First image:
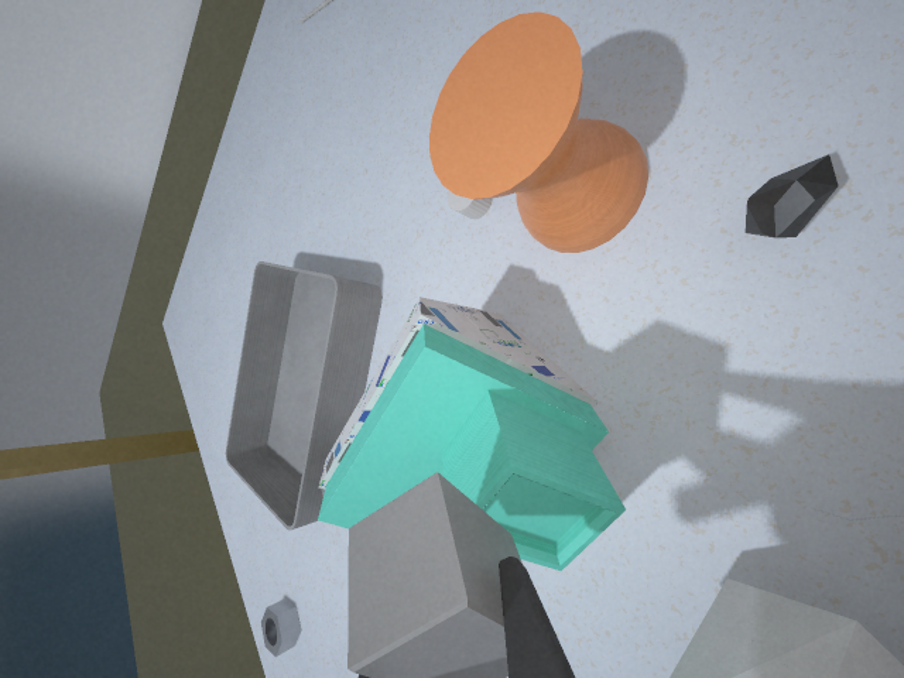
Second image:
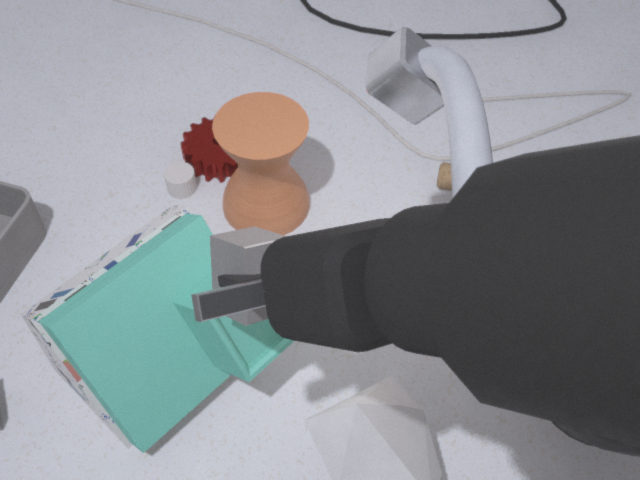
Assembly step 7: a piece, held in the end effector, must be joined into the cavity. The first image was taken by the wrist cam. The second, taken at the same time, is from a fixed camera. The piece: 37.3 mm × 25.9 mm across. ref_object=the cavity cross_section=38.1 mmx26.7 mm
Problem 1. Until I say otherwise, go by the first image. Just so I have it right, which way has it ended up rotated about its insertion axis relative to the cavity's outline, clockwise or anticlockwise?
Clockwise
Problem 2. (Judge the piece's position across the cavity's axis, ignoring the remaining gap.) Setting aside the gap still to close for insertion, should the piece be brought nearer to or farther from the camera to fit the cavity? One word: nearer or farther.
farther
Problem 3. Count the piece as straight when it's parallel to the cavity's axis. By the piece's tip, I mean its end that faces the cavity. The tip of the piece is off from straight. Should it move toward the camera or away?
away
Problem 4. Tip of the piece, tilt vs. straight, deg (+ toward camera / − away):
5°
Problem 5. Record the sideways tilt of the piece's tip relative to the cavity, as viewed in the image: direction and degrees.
Left, 6°
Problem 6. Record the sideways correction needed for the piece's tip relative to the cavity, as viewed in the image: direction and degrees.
Right, 6°
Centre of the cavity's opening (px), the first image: [538, 523]
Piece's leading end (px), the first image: [436, 529]
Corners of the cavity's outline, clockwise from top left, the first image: [514, 479], [608, 514], [559, 561], [468, 533]
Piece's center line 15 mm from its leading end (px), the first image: [448, 590]
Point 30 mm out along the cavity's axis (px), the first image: [573, 626]
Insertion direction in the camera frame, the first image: [-0.10, -0.46, 0.88]
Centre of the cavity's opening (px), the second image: [252, 327]
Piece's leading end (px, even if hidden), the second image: [233, 267]
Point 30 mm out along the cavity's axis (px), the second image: [284, 338]
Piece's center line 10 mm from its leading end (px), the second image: [245, 272]
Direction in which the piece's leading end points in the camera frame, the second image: [-0.65, -0.19, 0.73]
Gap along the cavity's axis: 15 mm
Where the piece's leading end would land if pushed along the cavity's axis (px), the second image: [218, 264]
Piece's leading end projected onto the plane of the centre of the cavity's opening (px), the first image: [433, 483]
